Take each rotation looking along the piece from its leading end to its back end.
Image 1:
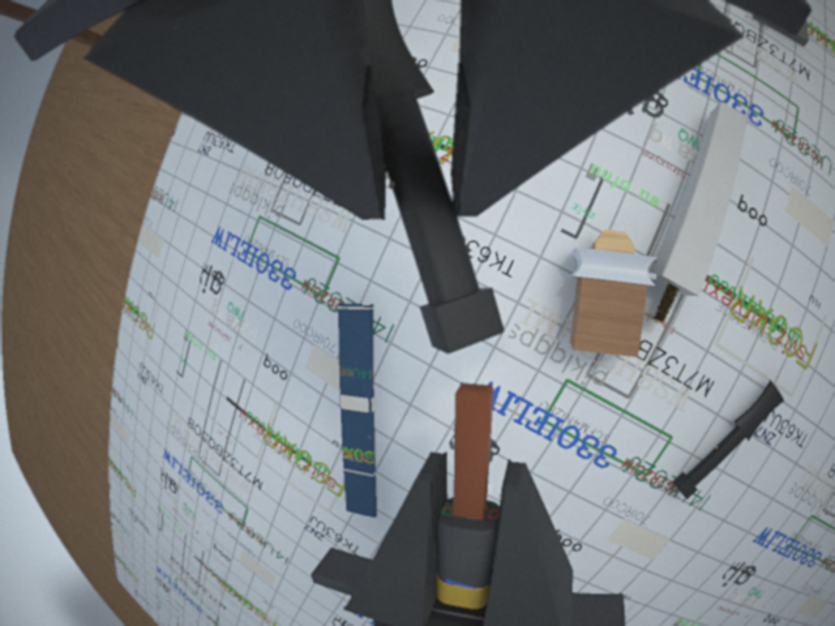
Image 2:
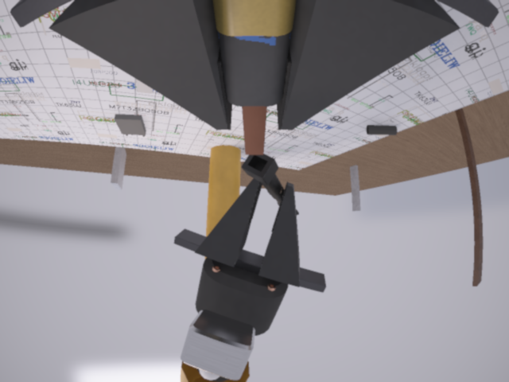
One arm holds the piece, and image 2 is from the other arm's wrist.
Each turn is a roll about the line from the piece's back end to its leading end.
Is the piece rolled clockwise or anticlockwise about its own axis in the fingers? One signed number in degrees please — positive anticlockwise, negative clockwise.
-15
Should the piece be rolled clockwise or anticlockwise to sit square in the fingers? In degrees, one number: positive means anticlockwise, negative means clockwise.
15
